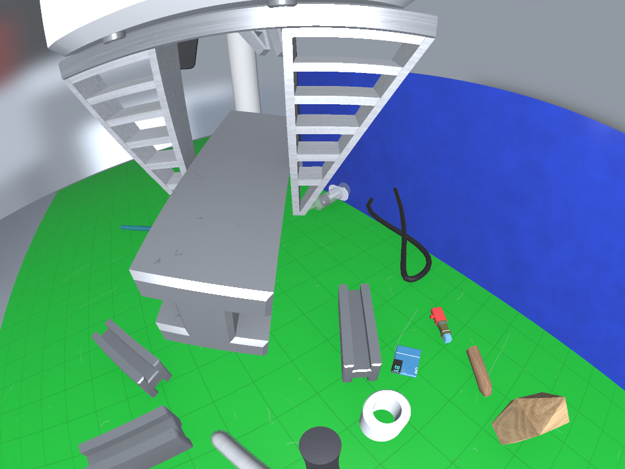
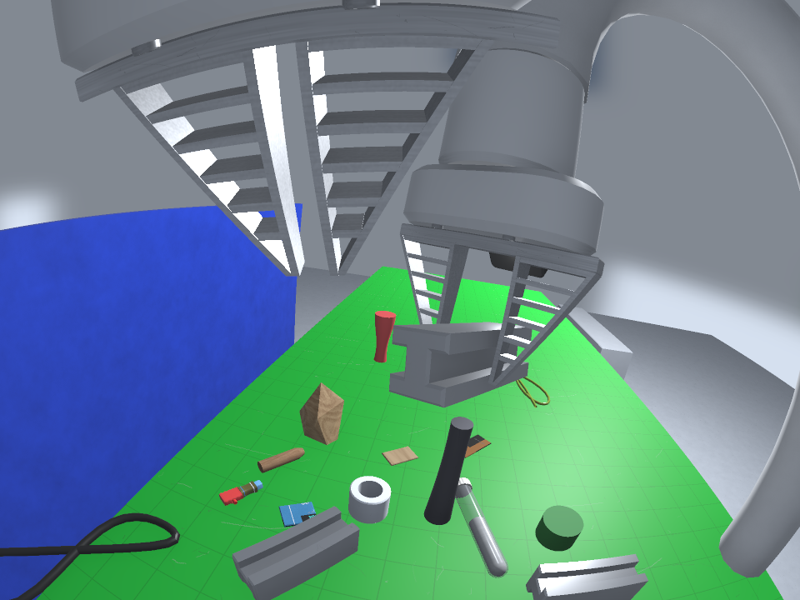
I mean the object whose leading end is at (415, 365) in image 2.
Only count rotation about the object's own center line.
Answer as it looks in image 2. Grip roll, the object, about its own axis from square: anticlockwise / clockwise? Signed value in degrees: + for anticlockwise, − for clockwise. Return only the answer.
10
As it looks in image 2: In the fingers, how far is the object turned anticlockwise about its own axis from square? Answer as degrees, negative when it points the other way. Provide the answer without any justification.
10
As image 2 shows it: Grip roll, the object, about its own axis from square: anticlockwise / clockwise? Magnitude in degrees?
10 degrees anticlockwise
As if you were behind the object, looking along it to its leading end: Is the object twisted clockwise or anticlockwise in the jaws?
clockwise
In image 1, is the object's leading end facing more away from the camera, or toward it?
away
